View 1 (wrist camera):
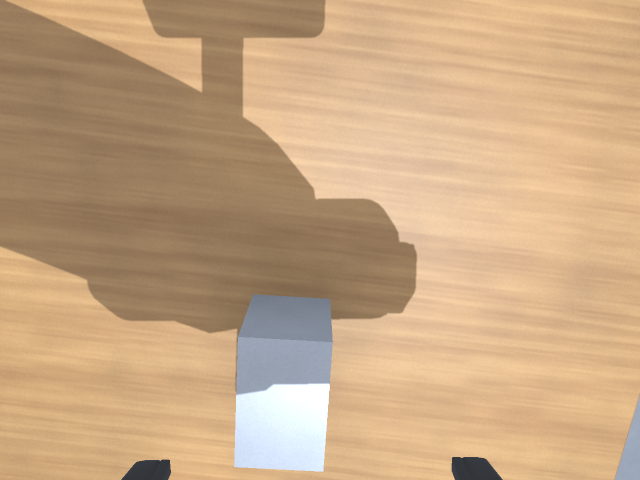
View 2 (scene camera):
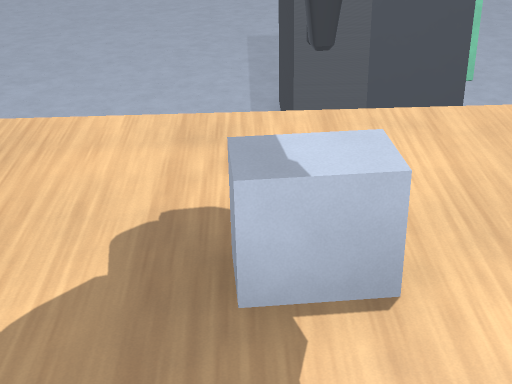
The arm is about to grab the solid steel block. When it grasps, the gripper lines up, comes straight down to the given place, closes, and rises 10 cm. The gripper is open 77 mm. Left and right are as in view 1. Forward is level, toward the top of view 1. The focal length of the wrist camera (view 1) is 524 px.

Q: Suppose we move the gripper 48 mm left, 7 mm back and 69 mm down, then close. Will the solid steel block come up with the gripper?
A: No.

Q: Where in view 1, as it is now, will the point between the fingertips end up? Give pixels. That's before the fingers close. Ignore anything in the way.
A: (194, 369)
